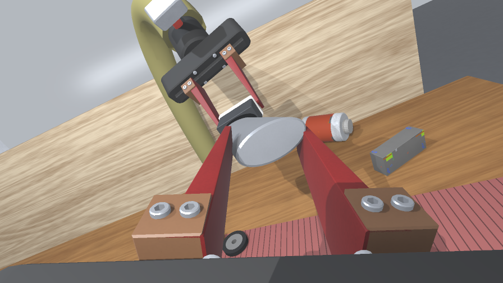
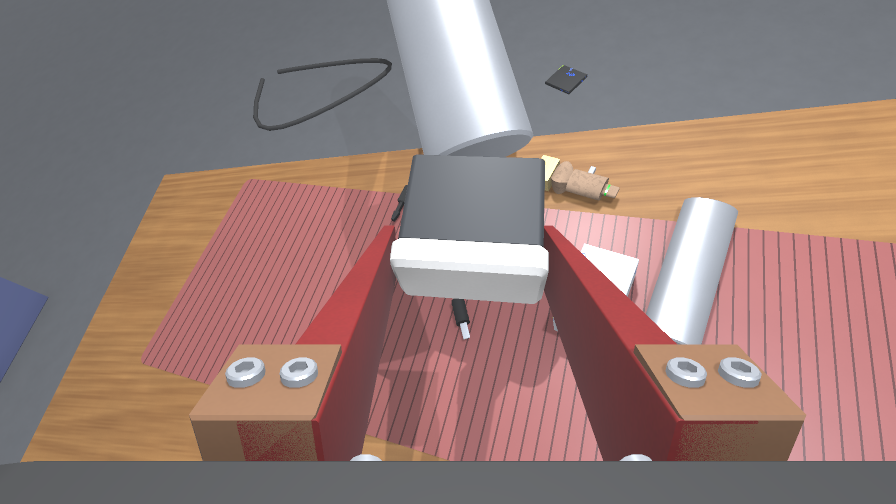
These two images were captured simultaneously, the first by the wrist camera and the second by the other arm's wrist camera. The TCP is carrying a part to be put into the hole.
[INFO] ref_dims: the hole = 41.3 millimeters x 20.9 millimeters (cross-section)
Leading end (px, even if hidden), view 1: (239, 130)
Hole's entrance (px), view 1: (239, 126)
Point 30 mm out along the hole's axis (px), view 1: (238, 138)
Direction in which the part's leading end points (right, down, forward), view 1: [-0.18, -0.09, 0.98]
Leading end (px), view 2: (480, 154)
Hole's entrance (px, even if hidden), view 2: (478, 177)
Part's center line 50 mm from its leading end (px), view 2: (449, 45)
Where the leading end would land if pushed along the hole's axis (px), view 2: (478, 177)
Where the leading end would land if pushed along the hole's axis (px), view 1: (240, 126)
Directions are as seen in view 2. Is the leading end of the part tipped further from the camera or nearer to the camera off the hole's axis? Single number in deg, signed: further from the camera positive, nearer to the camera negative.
8.7
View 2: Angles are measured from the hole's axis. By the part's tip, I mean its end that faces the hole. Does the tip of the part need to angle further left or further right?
Further left
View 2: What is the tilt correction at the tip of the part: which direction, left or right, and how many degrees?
Left, 19.2°
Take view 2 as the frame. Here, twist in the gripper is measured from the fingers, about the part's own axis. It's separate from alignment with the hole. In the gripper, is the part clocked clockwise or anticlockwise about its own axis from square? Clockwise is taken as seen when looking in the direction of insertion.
Anticlockwise
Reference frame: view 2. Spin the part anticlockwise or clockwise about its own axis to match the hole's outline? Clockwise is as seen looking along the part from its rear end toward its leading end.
Anticlockwise
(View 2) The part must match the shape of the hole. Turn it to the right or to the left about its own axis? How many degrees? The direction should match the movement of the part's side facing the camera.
Right, 7.8°
